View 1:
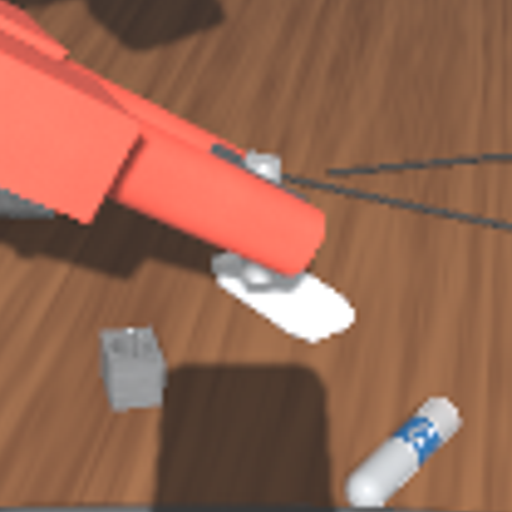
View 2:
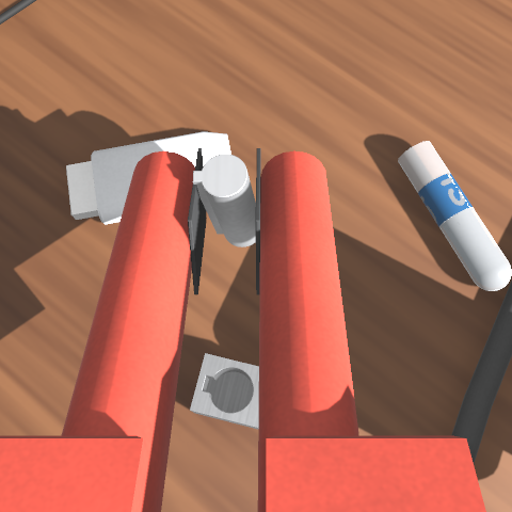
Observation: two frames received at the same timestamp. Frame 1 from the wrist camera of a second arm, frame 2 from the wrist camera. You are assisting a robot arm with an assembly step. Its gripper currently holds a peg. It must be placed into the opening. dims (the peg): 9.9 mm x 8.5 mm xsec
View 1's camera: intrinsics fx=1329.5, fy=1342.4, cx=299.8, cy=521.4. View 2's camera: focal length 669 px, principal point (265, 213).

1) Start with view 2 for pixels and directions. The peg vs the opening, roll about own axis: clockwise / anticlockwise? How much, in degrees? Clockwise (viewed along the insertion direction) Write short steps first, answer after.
Across its tip, its midline runs from (220, 229) to (265, 228)
Matched to the opening, that would run from (221, 224) to (264, 233)
So it's rolled about 14° anticlockwise
Answer: 14 deg anticlockwise

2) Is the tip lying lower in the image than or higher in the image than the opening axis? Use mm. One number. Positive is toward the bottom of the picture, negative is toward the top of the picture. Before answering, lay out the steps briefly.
Tip at (242, 228), opening at (231, 389)
Gap along the axis ≈ 13.3 mm
Pushed straight in, it lands at (244, 246)
Its miss has a component of 143.2 px toward the top of the picture
Scale that way ≈ 4.32 px/mm
Offset = 143.2 / 4.32 = 33.1 mm
Answer: -33.1

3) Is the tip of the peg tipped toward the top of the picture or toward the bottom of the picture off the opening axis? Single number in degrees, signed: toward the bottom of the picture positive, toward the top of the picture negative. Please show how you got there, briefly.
Tip at (242, 228)
20 mm back along its center line: (230, 194)
If it were straight, that would be at (239, 196)
The difference has a component of 2.0 px toward the top of the picture
At about 4.87 px/mm, that's 2.0 / 4.87 = 0.4 mm
Its rear end leans asin(0.4 / 20) = 1° that way, so its tip points toward the bottom of the picture
Answer: 1

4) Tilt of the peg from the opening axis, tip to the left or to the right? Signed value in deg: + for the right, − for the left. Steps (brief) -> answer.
Tip at (242, 228)
20 mm back along its center line: (230, 194)
If it were straight, that would be at (239, 196)
The difference has a component of 8.8 px to the left
At about 5.22 px/mm, that's 8.8 / 5.22 = 1.7 mm
Its rear end leans asin(1.7 / 20) = 5° that way, so its tip points to the right
Answer: 5

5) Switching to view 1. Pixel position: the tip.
(258, 275)

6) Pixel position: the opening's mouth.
(131, 346)

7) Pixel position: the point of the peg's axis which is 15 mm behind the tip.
(260, 217)

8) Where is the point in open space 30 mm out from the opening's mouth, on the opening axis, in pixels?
(131, 234)

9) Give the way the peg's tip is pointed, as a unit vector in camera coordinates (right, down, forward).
[-0.05, 0.81, 0.58]

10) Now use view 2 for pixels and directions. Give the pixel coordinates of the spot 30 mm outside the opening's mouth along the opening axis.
(223, 375)

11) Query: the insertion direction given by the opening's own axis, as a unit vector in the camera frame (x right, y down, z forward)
[0.00, 0.34, 0.94]

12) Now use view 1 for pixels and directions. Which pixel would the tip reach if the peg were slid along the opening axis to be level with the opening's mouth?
(255, 322)

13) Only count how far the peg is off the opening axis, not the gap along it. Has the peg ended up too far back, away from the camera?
Yes

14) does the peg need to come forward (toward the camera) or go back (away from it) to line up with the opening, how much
forward, 13.1 mm

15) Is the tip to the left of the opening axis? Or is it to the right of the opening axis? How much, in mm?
30.6 mm right

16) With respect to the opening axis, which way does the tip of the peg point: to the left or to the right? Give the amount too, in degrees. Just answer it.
1 deg right
